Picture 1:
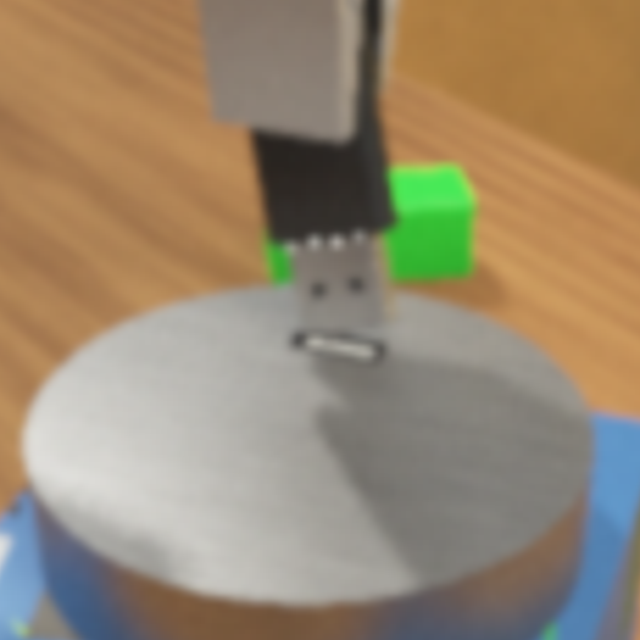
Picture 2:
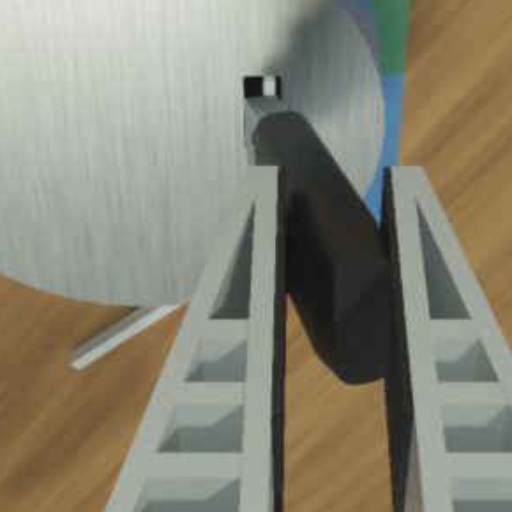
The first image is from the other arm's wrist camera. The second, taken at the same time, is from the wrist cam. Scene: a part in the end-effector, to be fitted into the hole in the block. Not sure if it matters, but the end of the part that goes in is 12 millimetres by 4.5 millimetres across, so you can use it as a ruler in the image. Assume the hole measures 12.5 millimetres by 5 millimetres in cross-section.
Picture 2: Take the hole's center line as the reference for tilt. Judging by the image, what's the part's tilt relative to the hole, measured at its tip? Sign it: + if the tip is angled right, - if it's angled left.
-13°
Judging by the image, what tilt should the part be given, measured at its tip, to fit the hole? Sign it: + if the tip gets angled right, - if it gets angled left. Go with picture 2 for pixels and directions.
13°
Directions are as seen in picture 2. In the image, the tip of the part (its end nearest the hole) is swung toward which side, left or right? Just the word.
left
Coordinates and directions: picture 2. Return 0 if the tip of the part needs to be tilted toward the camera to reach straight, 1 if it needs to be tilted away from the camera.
0
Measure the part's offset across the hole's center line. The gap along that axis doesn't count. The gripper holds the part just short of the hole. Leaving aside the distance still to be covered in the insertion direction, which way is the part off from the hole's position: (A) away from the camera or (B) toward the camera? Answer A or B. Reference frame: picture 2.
A
